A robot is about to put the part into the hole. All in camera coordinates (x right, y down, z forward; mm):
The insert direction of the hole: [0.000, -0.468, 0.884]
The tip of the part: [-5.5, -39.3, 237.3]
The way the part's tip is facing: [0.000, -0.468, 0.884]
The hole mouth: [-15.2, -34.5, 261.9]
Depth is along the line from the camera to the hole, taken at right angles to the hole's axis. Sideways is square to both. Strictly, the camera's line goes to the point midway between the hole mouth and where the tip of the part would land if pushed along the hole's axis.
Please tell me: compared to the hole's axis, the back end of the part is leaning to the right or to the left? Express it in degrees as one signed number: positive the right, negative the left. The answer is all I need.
0

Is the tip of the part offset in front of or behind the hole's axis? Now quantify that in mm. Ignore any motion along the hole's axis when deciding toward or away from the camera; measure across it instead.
In front, 17 mm

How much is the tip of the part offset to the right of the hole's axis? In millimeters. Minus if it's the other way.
+8
